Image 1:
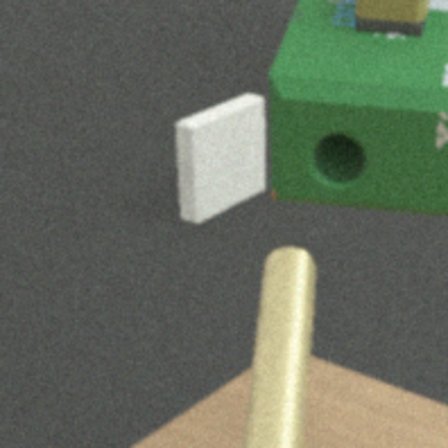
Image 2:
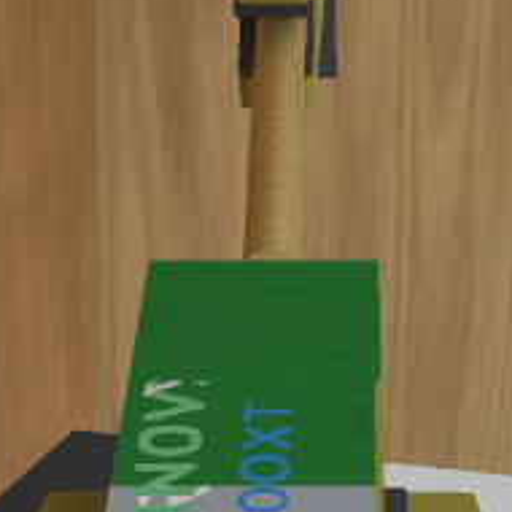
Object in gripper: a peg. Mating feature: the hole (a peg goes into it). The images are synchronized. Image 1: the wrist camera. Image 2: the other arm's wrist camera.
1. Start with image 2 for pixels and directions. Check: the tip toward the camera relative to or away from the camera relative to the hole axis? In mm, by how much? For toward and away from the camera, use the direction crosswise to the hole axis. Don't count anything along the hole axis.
away, 2.4 mm
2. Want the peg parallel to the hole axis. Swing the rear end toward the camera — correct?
no
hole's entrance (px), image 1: (338, 161)
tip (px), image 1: (290, 269)
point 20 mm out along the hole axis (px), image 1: (317, 236)
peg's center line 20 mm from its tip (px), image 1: (280, 369)
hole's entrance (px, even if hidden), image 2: (263, 422)
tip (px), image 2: (271, 271)
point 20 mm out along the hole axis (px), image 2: (271, 295)
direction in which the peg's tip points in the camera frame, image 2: [0.01, 0.81, -0.59]
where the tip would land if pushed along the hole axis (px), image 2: (259, 440)
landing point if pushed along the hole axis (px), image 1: (321, 162)
